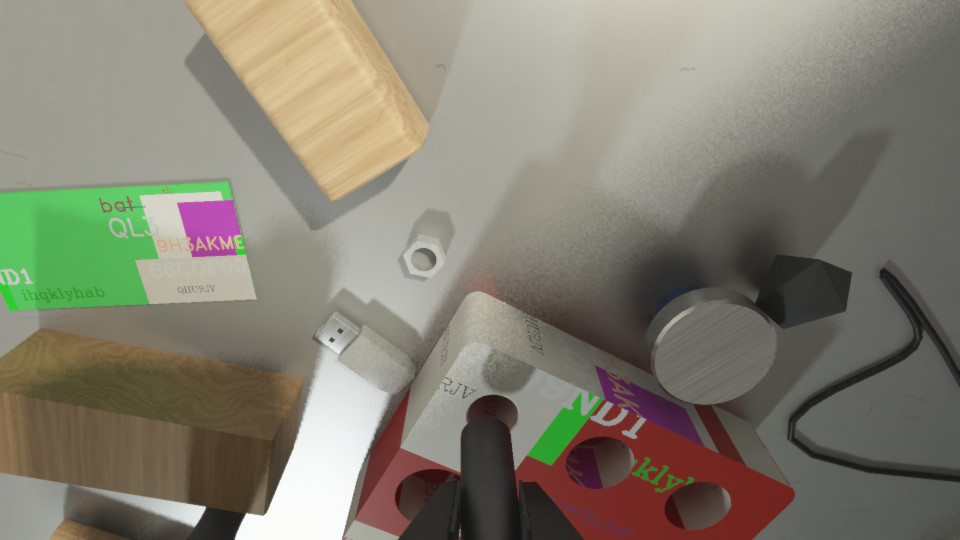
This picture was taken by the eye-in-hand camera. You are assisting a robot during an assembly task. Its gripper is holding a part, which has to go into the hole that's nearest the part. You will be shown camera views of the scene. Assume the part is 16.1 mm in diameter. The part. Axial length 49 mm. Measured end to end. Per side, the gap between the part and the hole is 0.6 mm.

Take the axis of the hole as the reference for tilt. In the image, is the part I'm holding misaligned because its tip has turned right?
No
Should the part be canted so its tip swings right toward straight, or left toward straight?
Right
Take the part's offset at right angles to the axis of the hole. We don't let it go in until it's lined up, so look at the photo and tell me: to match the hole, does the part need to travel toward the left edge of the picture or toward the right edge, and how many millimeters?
Toward the right edge, 2.5 mm
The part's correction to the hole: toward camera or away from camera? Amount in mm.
Away from camera, 1.2 mm.
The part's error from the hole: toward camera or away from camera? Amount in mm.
Toward camera, 1.2 mm.
